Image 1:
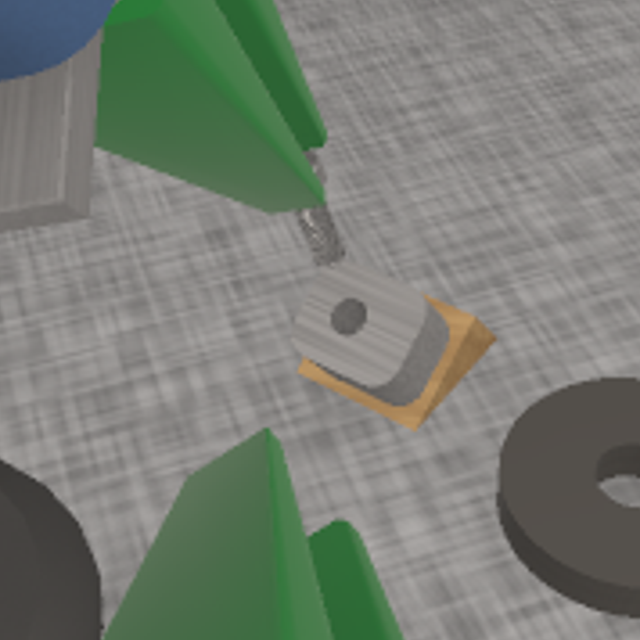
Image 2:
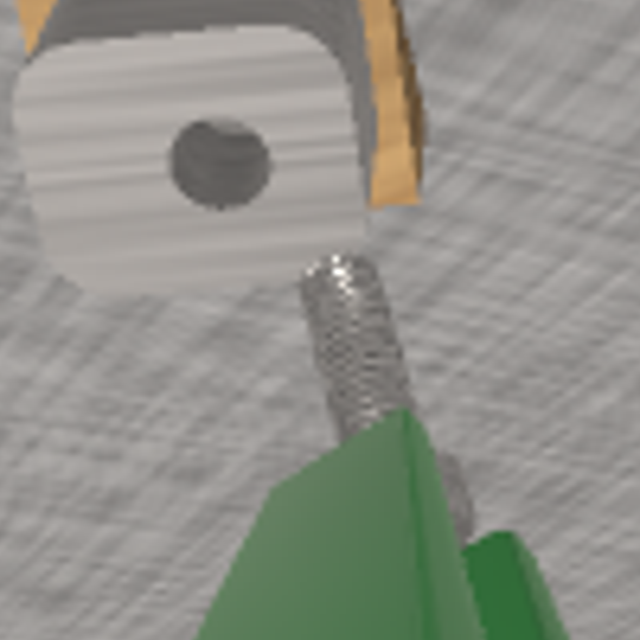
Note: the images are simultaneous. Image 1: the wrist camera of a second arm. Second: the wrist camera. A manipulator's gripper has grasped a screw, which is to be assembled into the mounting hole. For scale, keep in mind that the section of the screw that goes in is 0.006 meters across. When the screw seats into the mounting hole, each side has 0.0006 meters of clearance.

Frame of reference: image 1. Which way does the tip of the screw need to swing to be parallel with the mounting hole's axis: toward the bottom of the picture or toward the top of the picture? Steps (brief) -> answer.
Tip at (330, 258)
10 mm back along its center line: (314, 217)
If it were straight, that would be at (310, 239)
The difference has a component of 24.7 px toward the top of the picture
At about 5.1 px/mm, that's 24.7 / 5.1 = 4.8 mm
Its tail end leans asin(4.8 / 10) = 29° that way, so its tip points toward the bottom of the picture
Answer: Up
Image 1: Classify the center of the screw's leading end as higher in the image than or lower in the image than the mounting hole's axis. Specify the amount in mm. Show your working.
Tip at (330, 258), mounting hole at (349, 317)
Gap along the axis ≈ 3.5 mm
Pushed straight in, it lands at (336, 264)
Its miss has a component of 54.2 px toward the top of the picture
Scale that way ≈ 5.01 px/mm
Offset = 54.2 / 5.01 = 10.8 mm
Answer: Higher, 10.8 mm
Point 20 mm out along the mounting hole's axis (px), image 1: (309, 282)
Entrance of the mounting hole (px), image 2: (219, 164)
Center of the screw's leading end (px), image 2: (337, 278)
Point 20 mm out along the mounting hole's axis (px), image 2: (182, 305)
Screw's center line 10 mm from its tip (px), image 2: (369, 393)
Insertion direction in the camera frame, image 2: [0.01, -0.45, 0.89]
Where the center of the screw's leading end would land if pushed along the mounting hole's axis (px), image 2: (341, 255)
